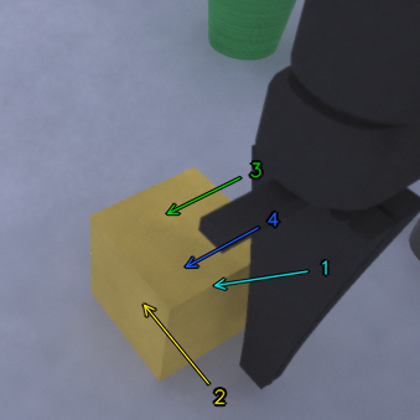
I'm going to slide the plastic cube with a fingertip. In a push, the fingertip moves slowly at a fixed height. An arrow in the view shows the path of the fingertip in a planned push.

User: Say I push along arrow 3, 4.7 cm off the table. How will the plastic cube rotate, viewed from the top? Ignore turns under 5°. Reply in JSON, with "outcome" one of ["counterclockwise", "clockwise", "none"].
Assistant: {"outcome": "counterclockwise"}
